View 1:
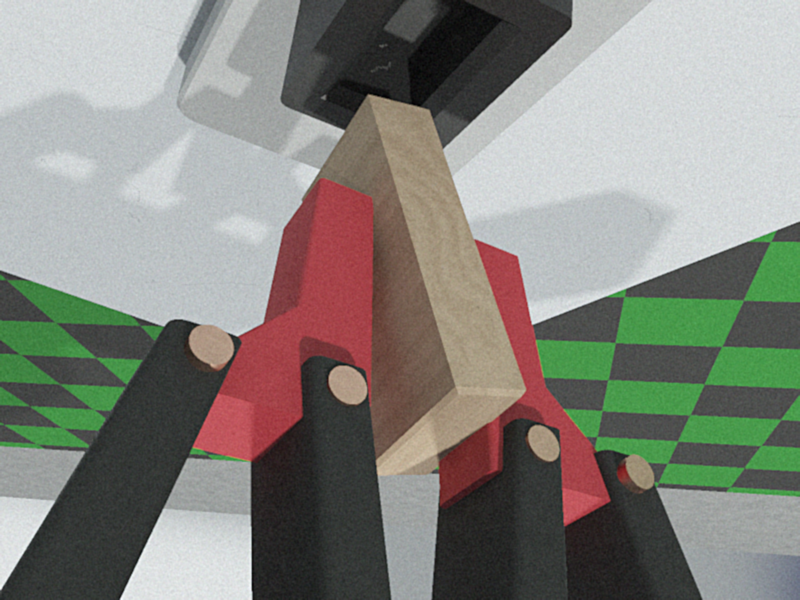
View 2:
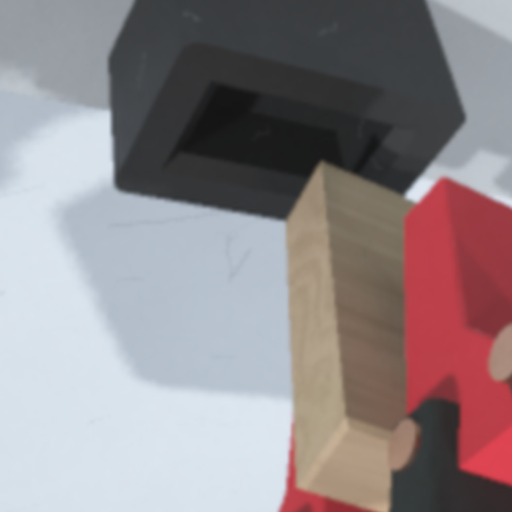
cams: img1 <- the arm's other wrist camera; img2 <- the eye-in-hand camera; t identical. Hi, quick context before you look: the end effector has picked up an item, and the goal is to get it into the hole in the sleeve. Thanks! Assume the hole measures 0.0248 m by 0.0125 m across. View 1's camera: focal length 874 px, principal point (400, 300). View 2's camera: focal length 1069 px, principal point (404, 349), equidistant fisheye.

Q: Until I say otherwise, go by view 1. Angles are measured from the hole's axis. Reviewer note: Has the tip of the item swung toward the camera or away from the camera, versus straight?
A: The tip has swung 8° away from the camera.
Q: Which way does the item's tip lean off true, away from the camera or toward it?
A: Away
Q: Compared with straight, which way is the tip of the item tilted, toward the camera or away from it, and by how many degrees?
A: Away from the camera, 8°
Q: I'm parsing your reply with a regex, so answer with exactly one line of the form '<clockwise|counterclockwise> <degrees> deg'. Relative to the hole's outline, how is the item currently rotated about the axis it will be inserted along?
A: clockwise 2 deg
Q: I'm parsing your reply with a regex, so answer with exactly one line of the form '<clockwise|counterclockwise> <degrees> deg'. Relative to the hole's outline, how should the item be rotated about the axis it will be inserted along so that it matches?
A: counterclockwise 2 deg
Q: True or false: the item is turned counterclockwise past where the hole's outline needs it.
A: False
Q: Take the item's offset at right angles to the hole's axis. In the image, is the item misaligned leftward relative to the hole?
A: Yes
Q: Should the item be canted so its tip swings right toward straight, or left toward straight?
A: Right
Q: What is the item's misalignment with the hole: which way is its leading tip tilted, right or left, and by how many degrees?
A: Left, 18 degrees
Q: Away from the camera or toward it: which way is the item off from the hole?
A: away
